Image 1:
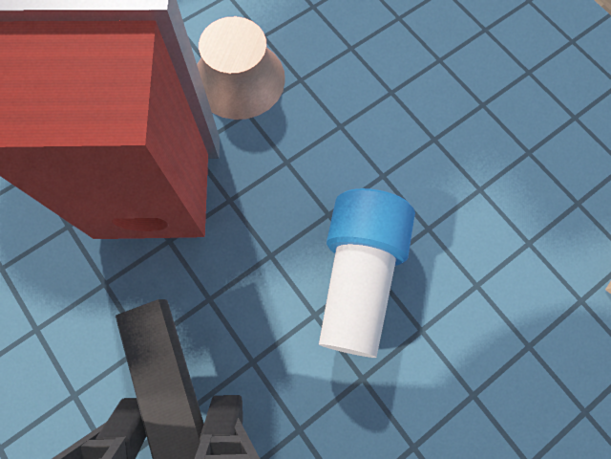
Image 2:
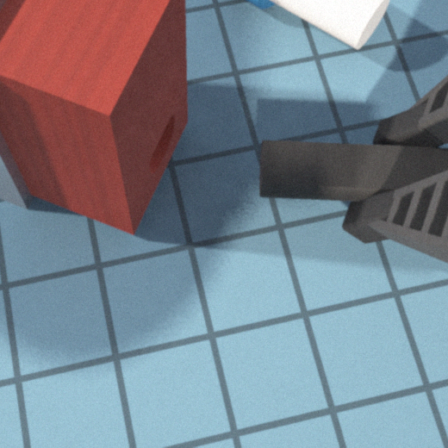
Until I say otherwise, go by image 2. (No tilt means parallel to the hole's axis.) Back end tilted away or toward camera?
away
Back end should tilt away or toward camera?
toward
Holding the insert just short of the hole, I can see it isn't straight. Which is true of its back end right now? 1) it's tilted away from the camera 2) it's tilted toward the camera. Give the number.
1
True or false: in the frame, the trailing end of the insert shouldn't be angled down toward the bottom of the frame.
False
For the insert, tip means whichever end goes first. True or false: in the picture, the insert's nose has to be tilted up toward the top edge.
True
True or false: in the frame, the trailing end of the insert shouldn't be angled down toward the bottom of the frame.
False
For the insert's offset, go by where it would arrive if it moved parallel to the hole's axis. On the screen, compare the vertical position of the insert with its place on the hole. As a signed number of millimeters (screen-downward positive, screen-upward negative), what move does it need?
+3 mm
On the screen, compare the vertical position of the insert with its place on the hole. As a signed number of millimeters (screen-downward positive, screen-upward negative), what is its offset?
-3 mm
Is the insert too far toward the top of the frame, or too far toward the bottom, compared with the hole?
Too far toward the top
